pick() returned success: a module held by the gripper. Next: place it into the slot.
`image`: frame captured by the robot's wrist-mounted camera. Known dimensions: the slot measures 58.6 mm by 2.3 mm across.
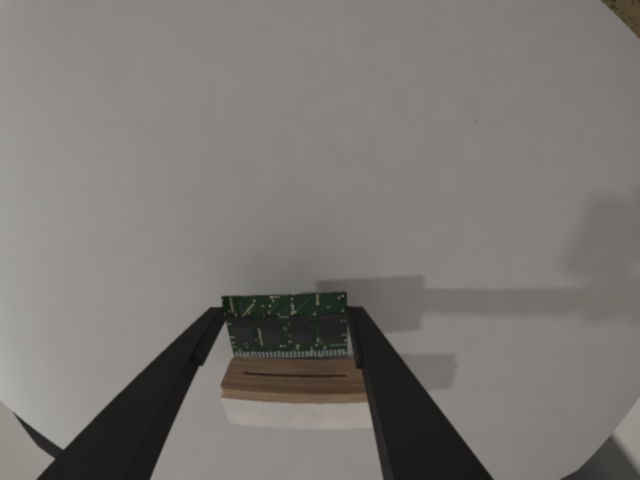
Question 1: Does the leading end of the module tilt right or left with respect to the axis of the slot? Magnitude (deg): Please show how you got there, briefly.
Leading end at (289, 356)
30 mm back along its center line: (283, 305)
If it were straight, that would be at (285, 305)
The difference has a component of 2.0 px left
At about 2.2 px/mm, that's 2.0 / 2.2 = 0.9 mm
Its rear end leans asin(0.9 / 30) = 2° that way, so its leading end points right
Answer: right, 2 deg
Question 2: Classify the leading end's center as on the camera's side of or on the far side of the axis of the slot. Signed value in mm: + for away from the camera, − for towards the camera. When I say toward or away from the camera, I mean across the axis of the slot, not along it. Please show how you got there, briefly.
Leading end at (289, 356), slot at (294, 374)
Gap along the axis ≈ 19.8 mm
Pushed straight in, it lands at (292, 384)
Its miss has a component of 9.0 px towards the camera
Scale that way ≈ 1.21 px/mm
Offset = 9.0 / 1.21 = 7.4 mm
Answer: -7.4
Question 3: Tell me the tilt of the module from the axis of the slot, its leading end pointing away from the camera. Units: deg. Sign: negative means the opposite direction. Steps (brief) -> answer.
If it were straight, the module would be seen about 51° from end-on
It's seen about 52° from end-on
Its rear end leans 52 - 51 = 1° away from the camera, so its leading end points towards the camera
Answer: -1
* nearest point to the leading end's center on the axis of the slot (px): (292, 347)
